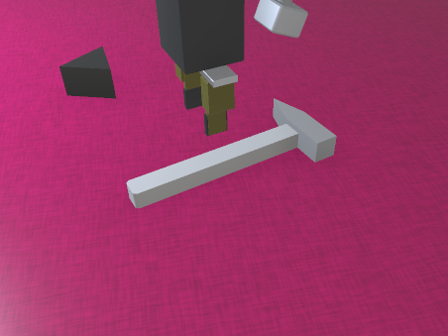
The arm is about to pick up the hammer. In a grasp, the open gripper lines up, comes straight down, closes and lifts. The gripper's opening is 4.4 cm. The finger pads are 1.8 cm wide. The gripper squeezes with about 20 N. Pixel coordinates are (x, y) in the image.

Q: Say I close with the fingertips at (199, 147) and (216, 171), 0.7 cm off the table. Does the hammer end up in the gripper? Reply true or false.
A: false
